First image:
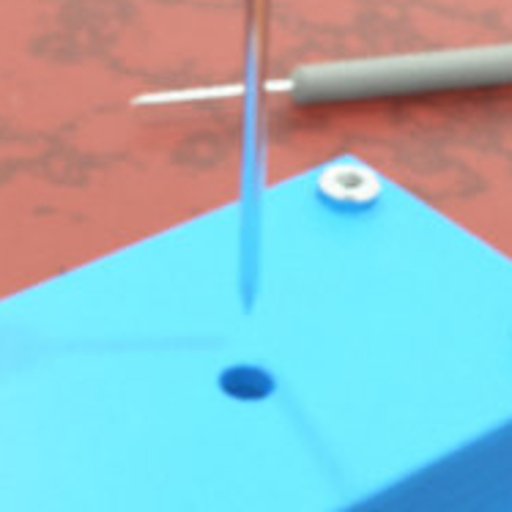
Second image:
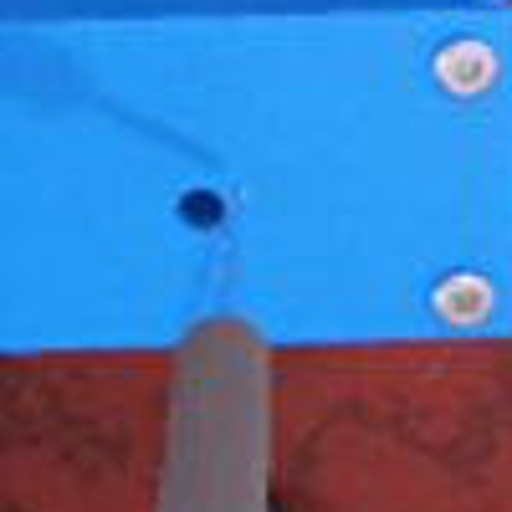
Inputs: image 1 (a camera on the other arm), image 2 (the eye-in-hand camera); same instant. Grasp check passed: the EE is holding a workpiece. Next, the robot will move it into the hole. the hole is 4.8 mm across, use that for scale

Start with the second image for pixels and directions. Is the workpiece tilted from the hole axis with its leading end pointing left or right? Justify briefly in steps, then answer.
Leading end at (235, 182)
50 mm back along its center line: (216, 451)
If it were straight, that would be at (236, 505)
The difference has a component of 21.5 px left
At about 13.43 px/mm, that's 21.5 / 13.43 = 1.6 mm
Its back end leans asin(1.6 / 50) = 2° that way, so its leading end points right
So: right

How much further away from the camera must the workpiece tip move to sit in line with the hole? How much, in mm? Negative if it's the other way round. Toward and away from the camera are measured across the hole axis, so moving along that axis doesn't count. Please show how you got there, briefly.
The second image: leading end at (235, 182), hole at (200, 210)
The first image: leading end at (247, 317), hole at (246, 381)
Let g be the gap along the axis, d the offset away from the second image's camera, and s the offset to the right in the second image
s ≈ 3.5 mm
In the second image it looks -2.9 mm out along the axis: 0.49 g + 0.87 d - 0.02 s = -2.9
In the first image it looks 5.6 mm out along the axis: 0.77 g - 0.46 d + 0.44 s = 5.6
Solving: g = 2.5 mm, d = -4.7 mm
So: +4.7

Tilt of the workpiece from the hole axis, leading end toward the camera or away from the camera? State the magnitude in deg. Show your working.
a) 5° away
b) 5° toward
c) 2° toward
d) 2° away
If it were straight, the workpiece would be seen about 28° from end-on
It's seen about 23° from end-on
Its back end leans 28 - 23 = 5° toward the camera, so its leading end points away from the camera
So: a

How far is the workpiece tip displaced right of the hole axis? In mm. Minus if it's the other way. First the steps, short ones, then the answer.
Leading end at (235, 182), hole at (200, 210)
Gap along the axis ≈ 2.5 mm
Pushed straight in, it lands at (235, 170)
Its miss has a component of 34.4 px right
Scale that way ≈ 9.81 px/mm
Offset = 34.4 / 9.81 = 3.5 mm
So: +3.5
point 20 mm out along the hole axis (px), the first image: (274, 185)
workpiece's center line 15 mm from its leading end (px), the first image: (252, 165)
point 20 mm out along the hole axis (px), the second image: (197, 318)
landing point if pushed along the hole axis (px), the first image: (244, 339)
